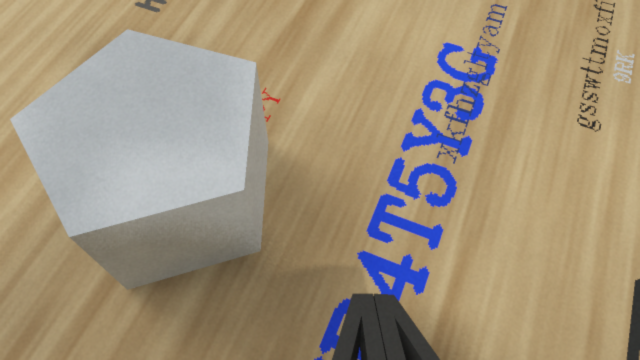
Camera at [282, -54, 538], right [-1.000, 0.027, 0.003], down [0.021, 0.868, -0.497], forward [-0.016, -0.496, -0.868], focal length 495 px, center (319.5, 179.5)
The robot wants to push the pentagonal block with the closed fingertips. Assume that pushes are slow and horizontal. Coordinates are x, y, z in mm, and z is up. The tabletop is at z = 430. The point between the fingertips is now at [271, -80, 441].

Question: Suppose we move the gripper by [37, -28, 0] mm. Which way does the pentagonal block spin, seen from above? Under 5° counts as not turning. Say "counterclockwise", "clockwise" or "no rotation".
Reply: no rotation
